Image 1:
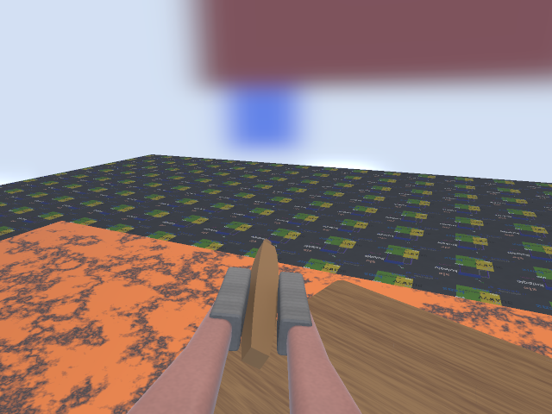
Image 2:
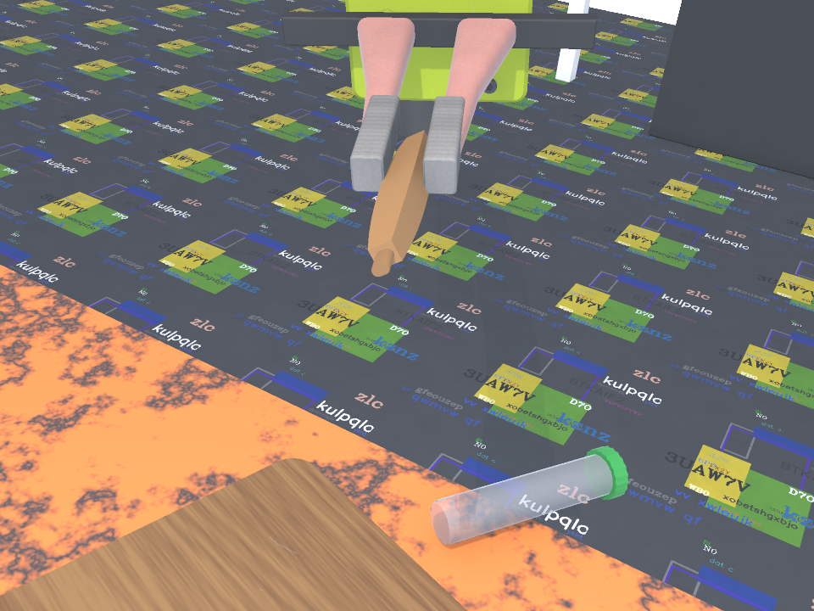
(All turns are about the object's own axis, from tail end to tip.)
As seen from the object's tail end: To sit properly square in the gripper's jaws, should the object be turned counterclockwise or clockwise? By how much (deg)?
25.4 degrees counterclockwise
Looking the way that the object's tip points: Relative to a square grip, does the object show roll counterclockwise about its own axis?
No
